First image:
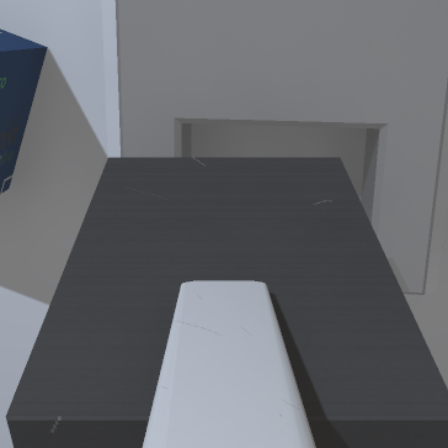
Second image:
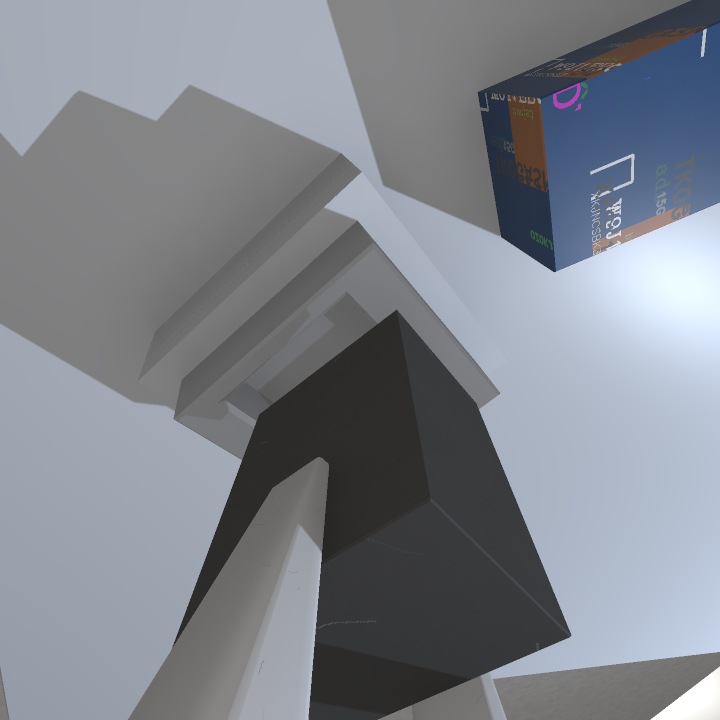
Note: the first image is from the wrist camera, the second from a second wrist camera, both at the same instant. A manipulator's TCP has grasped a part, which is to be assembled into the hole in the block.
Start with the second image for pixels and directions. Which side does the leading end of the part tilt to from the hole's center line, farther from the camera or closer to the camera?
farther
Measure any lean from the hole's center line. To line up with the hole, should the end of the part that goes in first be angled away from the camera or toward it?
toward
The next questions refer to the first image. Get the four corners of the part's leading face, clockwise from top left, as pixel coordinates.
x=108, y=156, x=339, y=156, x=324, y=291, x=121, y=291
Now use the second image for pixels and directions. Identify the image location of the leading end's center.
x=367, y=408
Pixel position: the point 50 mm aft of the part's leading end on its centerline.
x=368, y=522
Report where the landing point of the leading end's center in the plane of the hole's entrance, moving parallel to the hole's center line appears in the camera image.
x=351, y=363
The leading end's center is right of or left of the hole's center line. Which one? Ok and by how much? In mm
right, 12.7 mm
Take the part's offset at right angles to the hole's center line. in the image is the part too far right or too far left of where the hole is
too far right
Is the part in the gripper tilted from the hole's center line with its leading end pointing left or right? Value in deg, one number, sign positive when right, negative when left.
+11
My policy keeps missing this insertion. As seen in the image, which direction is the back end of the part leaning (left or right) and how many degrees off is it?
Left, 11 degrees
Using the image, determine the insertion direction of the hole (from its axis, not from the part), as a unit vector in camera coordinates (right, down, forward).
[-0.21, -0.54, 0.82]
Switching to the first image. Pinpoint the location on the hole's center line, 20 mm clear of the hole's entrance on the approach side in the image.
x=276, y=219
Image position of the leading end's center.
x=223, y=228
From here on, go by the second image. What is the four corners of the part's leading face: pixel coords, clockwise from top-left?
x=259, y=413, x=396, y=309, x=476, y=402, x=343, y=488
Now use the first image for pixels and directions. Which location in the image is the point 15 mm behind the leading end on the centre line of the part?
x=224, y=261
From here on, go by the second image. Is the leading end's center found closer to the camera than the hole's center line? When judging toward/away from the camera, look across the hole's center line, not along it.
yes
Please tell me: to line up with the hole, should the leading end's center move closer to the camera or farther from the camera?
farther
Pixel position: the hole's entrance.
x=324, y=386
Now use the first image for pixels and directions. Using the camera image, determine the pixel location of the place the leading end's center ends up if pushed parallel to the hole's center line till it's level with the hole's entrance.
x=230, y=197
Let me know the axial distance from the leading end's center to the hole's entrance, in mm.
28.3 mm
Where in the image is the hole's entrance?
x=276, y=198
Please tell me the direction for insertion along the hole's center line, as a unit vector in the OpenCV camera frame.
[0.10, -0.26, 0.96]
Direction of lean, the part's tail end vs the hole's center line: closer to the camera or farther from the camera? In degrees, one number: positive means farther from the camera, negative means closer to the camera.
+12
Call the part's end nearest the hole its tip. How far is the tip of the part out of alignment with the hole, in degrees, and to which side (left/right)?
7 degrees, left
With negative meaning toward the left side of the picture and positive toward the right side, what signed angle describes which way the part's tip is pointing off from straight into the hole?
-7°
